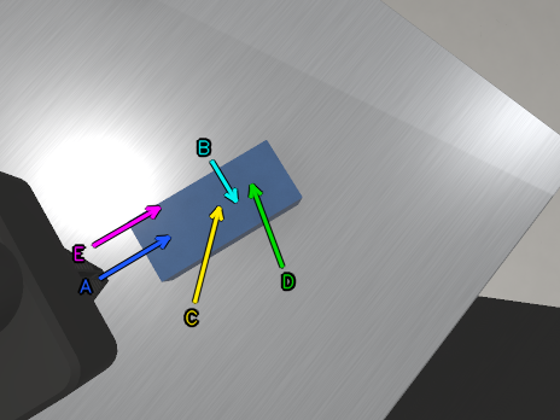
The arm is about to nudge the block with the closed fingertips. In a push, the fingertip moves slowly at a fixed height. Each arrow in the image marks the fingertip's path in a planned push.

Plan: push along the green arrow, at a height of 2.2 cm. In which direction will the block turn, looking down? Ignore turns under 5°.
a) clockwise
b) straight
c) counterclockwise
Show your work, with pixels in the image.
The push goes from (282, 266) to (252, 186).
In the image, it goes mostly up.
The center of mass is at (217, 212).
The push's line passes right of the center of mass.
Pushing up, right of the center of mass, turns it counterclockwise.
Answer: c
